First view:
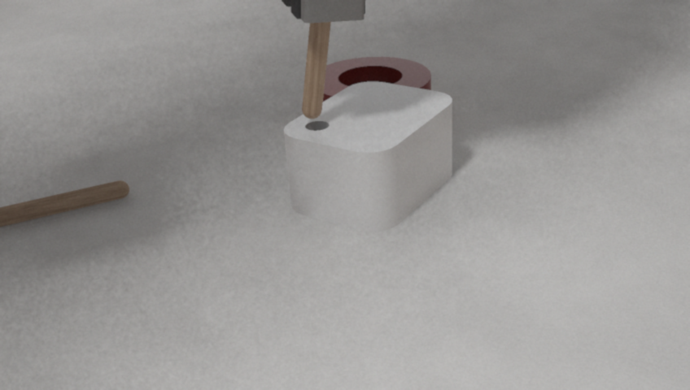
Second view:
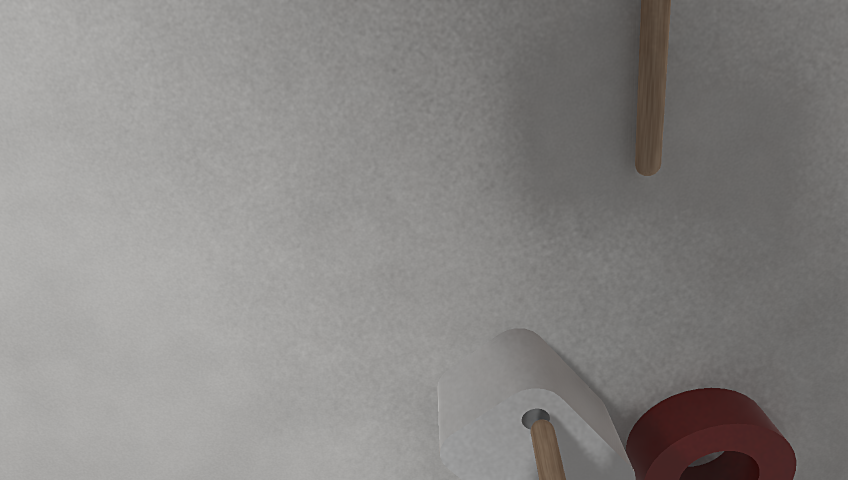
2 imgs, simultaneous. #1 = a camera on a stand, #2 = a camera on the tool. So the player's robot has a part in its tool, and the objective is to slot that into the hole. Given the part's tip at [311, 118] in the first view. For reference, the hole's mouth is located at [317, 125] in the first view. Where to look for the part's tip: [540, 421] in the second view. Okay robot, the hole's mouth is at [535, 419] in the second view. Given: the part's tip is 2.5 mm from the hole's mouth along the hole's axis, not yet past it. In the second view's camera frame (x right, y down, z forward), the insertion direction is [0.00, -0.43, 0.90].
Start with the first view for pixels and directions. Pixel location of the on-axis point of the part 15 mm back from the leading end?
[315, 70]
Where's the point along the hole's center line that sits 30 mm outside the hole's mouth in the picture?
[309, 29]
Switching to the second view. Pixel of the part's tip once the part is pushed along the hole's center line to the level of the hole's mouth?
[538, 414]
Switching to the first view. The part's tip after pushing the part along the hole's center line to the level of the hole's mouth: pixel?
[311, 125]
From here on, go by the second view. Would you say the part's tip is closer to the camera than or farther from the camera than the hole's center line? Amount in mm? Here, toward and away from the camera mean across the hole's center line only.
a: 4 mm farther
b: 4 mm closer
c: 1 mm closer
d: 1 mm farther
c
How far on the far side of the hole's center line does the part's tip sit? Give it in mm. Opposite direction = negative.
-1
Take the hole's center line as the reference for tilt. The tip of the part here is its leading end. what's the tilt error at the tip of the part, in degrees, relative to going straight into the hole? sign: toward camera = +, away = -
+9.2°
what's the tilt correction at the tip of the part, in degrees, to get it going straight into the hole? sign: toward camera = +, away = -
-9.2°
